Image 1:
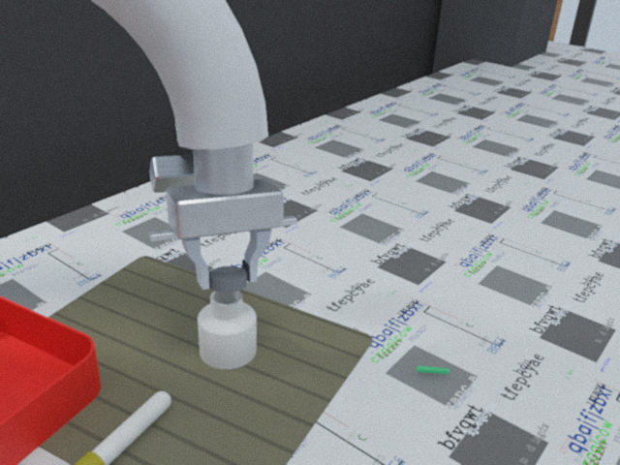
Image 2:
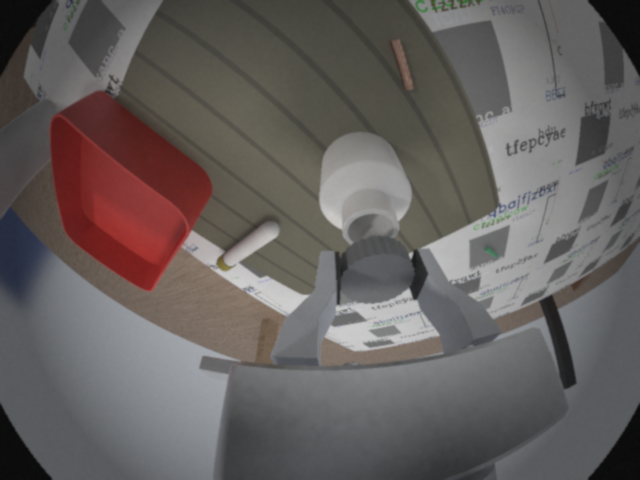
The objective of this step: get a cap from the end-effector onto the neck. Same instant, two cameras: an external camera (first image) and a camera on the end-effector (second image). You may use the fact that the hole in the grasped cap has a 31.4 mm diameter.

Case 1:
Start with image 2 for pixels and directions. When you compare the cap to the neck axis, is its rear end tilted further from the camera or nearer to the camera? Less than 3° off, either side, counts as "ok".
Nearer

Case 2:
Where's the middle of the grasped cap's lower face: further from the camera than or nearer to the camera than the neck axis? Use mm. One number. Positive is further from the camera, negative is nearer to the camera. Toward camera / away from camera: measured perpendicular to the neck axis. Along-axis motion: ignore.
+5

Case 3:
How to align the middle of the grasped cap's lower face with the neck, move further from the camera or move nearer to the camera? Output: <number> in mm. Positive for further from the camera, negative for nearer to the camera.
-5

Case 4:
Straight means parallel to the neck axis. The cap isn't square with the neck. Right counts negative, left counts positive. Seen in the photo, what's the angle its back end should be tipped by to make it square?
4°

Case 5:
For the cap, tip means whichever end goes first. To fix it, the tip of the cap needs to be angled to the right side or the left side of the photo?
It needs to be angled to the right side.
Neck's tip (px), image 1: (226, 296)
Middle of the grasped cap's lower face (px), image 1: (228, 284)
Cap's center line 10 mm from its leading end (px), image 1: (227, 274)
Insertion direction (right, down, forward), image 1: [-0.04, 0.87, 0.49]
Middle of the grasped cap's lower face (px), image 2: (373, 263)
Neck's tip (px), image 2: (371, 231)
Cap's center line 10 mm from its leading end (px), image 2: (377, 279)
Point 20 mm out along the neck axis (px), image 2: (375, 262)
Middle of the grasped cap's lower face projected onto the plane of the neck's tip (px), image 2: (370, 238)
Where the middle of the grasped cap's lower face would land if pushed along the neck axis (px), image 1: (228, 299)

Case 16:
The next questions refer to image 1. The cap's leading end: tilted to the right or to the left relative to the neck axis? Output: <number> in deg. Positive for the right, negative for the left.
0
